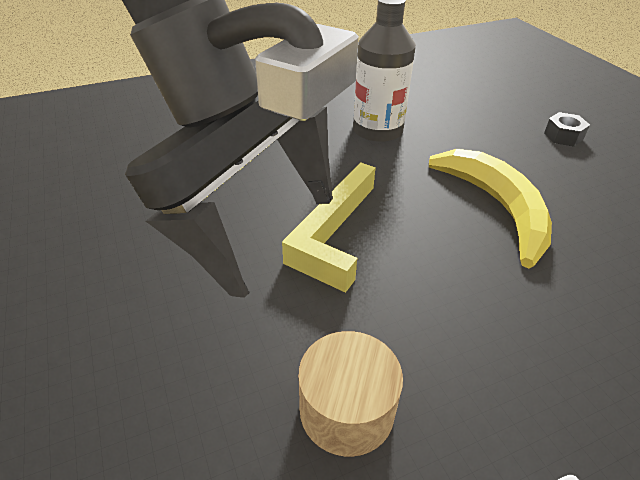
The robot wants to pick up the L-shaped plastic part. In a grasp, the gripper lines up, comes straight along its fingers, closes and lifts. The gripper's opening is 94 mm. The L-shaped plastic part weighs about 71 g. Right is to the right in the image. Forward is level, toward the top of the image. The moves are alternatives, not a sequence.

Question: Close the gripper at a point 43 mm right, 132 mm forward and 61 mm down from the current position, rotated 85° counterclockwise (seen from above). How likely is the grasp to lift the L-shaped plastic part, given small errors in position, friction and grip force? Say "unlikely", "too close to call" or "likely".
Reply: too close to call

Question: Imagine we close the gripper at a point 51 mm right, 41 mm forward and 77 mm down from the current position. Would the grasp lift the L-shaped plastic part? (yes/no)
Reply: yes

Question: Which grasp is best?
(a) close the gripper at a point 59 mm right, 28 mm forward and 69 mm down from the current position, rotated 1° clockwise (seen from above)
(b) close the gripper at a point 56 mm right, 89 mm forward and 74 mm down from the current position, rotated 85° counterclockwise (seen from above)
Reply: (b)

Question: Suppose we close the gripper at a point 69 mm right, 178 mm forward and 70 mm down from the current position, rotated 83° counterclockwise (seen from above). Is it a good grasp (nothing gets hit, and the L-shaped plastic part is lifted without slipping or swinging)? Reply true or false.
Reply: true

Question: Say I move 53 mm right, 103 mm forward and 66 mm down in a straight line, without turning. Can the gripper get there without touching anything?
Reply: No

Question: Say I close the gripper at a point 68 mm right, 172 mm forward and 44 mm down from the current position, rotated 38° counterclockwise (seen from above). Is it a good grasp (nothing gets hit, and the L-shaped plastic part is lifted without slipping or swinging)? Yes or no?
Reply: No

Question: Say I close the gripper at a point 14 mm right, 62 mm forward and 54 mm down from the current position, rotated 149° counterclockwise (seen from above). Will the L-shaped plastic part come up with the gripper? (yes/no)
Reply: no

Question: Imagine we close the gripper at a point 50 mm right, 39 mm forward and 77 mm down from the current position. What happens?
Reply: It's held firmly, and lifts cleanly.

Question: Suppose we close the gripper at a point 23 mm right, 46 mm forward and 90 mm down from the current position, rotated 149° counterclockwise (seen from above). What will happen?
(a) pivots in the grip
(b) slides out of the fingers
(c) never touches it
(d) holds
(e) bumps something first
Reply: e
